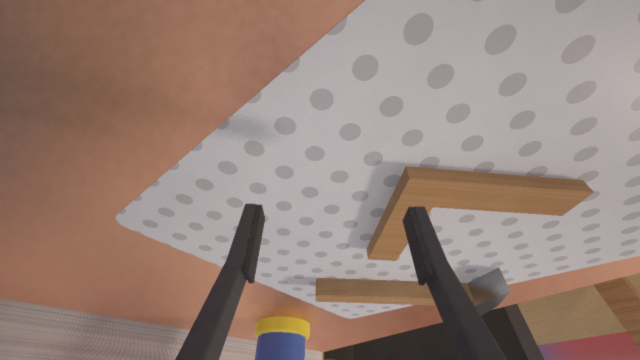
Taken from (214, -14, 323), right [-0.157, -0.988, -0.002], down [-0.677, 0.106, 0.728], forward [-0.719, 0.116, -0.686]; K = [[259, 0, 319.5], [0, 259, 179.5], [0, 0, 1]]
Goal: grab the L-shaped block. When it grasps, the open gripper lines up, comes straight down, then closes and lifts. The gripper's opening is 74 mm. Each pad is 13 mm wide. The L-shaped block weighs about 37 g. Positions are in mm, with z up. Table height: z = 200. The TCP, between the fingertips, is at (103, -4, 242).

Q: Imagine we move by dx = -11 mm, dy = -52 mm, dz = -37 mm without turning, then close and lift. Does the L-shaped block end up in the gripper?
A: No

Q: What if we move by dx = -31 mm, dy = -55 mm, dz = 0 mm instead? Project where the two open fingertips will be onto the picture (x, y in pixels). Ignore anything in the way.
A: (371, 234) and (496, 236)

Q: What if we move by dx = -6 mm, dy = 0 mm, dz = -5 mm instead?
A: (268, 210) and (402, 212)

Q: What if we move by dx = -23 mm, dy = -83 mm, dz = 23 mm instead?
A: (434, 261) and (584, 263)

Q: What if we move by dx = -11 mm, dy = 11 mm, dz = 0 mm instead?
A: (250, 225) and (382, 227)

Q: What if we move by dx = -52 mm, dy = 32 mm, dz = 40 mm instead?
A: (228, 326) and (356, 327)

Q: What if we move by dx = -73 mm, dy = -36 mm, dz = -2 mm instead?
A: (345, 264) and (448, 266)

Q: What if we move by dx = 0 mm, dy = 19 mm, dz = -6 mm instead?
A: (231, 205) and (366, 207)

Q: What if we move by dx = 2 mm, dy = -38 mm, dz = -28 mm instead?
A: (333, 163) and (461, 166)
